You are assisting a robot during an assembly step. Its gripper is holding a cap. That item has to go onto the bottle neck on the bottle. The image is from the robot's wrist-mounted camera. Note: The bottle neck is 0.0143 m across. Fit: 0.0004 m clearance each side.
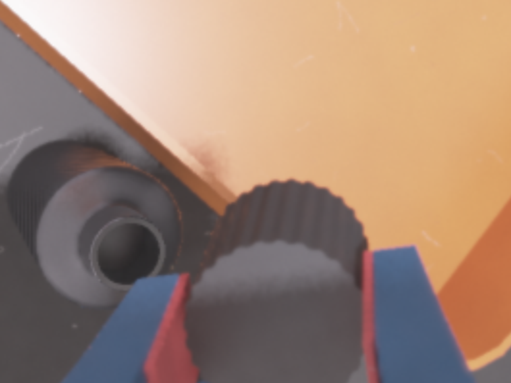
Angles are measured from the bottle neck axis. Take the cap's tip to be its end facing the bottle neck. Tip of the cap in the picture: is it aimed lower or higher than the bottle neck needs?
higher
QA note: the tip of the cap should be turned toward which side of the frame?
Left
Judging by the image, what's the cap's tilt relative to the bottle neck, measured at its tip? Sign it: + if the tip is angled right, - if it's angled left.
21°
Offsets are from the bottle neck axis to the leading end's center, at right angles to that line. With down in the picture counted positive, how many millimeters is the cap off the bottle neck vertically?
-12.4 mm
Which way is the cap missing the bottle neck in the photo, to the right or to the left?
It's missing it to the right.
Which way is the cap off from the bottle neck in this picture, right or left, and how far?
Right, 5.8 mm
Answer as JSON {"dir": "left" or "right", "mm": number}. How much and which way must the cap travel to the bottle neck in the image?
{"dir": "left", "mm": 5.8}
